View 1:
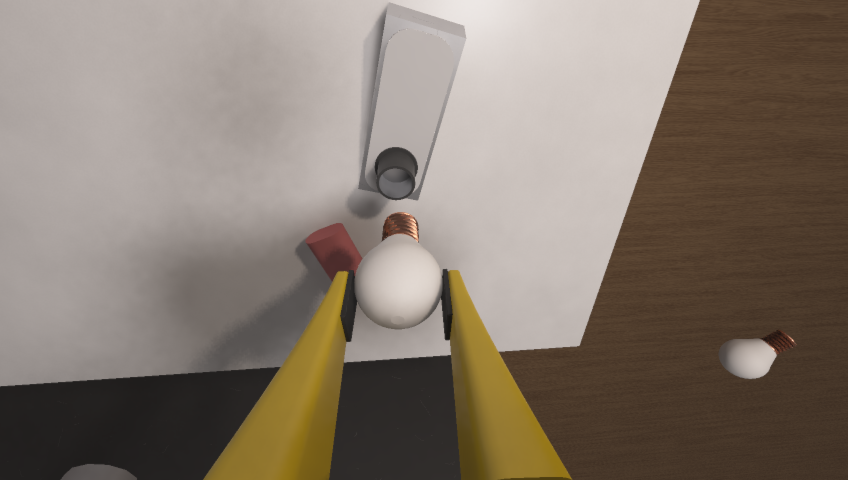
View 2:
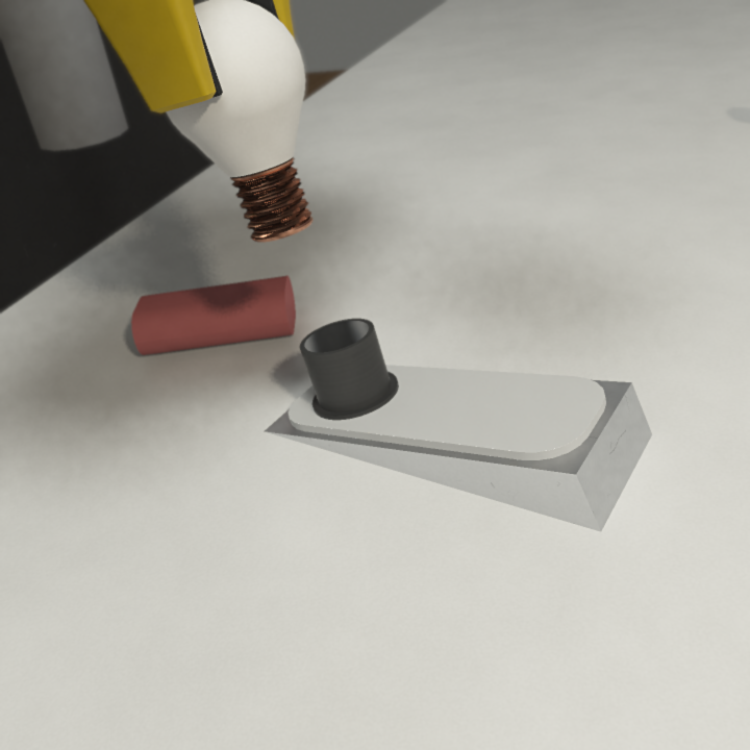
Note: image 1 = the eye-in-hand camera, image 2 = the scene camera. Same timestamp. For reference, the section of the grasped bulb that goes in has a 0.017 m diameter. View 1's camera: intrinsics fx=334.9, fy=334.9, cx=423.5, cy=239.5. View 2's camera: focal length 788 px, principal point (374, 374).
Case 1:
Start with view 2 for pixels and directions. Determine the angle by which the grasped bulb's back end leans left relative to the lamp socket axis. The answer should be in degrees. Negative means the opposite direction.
0
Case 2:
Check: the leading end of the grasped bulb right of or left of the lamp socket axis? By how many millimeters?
left, 4.7 mm
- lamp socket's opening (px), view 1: (395, 183)
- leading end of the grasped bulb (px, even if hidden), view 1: (400, 225)
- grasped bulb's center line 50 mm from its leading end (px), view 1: (398, 309)
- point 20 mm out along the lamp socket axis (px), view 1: (395, 204)
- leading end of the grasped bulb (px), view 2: (283, 230)
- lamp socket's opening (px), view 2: (336, 336)
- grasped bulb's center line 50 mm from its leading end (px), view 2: (213, 24)
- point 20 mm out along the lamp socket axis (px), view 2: (314, 269)
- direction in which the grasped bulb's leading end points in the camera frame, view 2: [0.27, 0.87, 0.42]
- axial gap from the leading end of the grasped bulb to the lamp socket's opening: 32.5 mm
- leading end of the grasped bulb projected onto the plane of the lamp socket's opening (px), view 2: (320, 342)
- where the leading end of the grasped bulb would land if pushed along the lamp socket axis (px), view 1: (401, 189)
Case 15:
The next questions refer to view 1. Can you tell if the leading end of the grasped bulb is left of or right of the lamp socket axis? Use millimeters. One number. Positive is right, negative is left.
3.0
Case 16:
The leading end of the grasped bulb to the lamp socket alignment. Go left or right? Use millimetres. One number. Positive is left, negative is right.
3.0
